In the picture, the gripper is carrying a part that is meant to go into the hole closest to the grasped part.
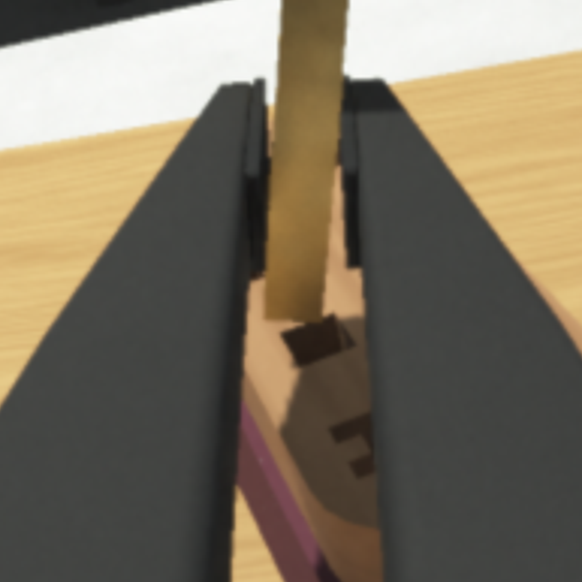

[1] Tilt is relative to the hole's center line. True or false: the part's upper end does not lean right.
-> false
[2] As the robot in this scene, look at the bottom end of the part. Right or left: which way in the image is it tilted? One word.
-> left
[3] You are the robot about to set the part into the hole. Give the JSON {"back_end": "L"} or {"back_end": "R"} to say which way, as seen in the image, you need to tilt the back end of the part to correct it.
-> {"back_end": "L"}
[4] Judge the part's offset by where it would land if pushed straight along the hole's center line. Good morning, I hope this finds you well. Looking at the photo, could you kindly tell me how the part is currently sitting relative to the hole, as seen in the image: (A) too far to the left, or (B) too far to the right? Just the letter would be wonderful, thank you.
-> A
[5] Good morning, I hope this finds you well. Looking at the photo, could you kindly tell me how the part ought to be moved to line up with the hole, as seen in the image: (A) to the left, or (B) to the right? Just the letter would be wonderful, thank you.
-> B
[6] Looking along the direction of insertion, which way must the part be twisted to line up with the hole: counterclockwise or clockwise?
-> counterclockwise
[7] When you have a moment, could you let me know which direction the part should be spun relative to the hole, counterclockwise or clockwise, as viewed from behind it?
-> Counterclockwise
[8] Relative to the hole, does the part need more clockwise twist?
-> No.
